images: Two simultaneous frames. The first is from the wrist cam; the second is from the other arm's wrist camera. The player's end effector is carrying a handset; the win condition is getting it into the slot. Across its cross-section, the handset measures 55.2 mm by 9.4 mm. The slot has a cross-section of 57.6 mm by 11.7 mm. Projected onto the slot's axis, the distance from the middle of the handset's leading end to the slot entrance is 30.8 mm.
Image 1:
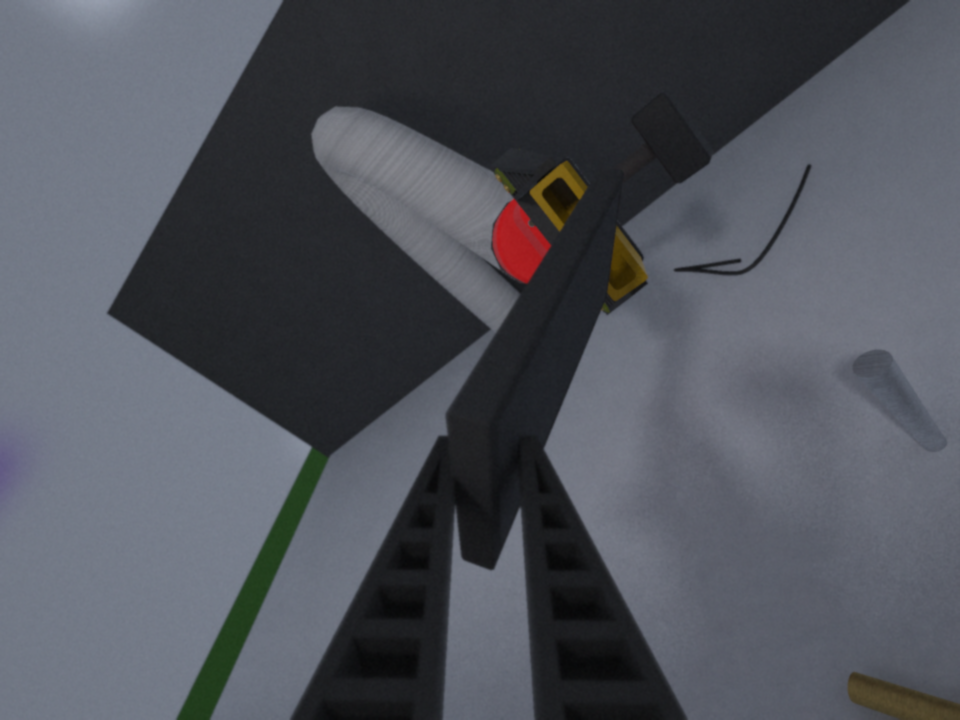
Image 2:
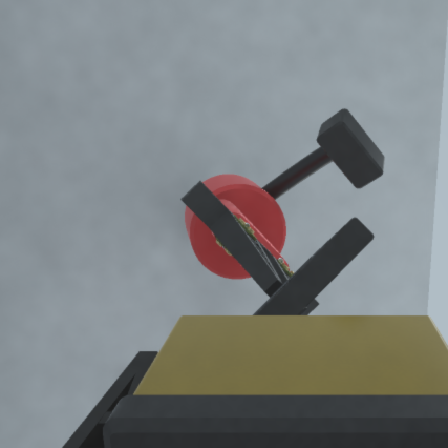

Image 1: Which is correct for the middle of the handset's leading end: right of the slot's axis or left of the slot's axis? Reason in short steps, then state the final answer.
Tip at [602, 238], slot at [589, 235]
Gap along the axis ≈ 30.8 mm
Pushed straight in, it lands at [602, 226]
Its miss has a component of 12.3 px right
Scale that way ≈ 2.28 px/mm
Offset = 12.3 / 2.28 = 5.4 mm
So: right
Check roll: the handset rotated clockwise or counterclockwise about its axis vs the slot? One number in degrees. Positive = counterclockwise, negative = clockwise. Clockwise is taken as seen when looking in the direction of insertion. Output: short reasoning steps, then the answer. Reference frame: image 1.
Across its tip, its midline runs from [592, 236] to [613, 239]
Matched to the slot, that would run from [594, 243] to [611, 232]
So it's rolled about 44° clockwise
So: -44
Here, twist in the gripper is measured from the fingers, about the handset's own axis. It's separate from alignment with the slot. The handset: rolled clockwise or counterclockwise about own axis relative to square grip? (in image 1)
counterclockwise
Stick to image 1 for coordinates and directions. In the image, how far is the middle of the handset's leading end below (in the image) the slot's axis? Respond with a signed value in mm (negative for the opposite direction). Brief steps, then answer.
Tip at [602, 238], slot at [589, 235]
Gap along the axis ≈ 30.8 mm
Pushed straight in, it lands at [602, 226]
Its miss has a component of 8.9 px up in the image
Scale that way ≈ 2.27 px/mm
Offset = 8.9 / 2.27 = 3.9 mm
So: -3.9
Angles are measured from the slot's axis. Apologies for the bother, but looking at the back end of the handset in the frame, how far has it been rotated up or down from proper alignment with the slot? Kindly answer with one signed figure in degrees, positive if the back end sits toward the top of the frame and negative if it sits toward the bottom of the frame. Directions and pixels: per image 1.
-17°
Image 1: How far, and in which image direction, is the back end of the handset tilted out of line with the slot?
11° to the left
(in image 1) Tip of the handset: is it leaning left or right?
Right.
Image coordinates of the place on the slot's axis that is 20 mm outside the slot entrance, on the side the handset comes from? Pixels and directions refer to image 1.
[588, 242]
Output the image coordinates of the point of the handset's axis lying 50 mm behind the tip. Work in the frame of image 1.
[569, 306]
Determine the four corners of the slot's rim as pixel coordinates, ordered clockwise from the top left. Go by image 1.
[539, 192], [560, 174], [638, 276], [616, 292]
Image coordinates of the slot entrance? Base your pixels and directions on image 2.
[305, 349]
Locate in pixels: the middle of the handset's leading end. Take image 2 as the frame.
[303, 288]
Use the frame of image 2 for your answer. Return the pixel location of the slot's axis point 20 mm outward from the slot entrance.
[305, 321]
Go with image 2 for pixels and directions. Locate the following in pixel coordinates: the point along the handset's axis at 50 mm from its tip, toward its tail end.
[291, 293]
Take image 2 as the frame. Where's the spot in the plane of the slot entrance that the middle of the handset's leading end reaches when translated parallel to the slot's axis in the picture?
[303, 325]
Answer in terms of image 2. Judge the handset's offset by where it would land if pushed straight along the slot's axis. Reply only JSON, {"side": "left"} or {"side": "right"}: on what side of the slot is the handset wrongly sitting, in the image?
{"side": "left"}
